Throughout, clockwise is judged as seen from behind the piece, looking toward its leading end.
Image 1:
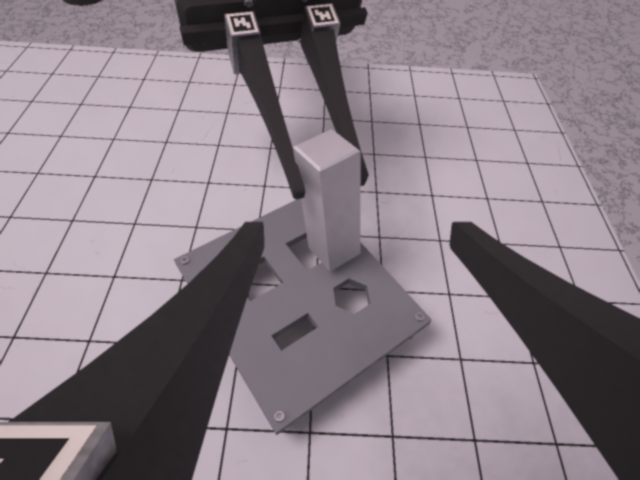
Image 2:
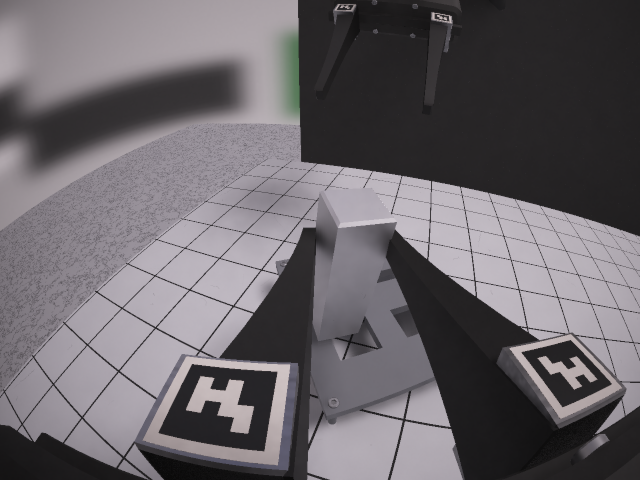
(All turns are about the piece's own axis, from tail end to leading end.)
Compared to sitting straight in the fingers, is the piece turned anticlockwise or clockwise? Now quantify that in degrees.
anticlockwise, 16°

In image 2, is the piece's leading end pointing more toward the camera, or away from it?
away
